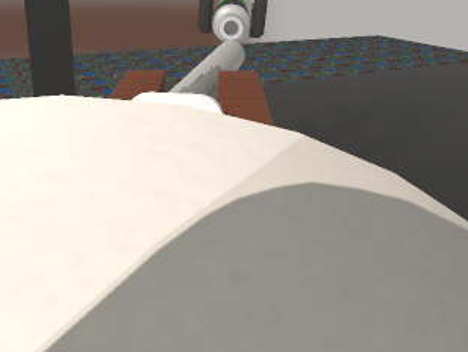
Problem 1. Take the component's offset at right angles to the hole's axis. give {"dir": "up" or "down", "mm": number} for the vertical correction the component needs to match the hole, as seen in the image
{"dir": "up", "mm": 4}

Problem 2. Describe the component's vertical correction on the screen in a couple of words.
Move it up

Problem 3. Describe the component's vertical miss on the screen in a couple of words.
Too far down

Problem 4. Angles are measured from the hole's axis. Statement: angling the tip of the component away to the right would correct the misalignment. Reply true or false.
false

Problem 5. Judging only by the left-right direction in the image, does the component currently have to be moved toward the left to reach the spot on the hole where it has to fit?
Yes

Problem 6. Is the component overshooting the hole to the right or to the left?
right

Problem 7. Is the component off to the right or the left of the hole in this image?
The right
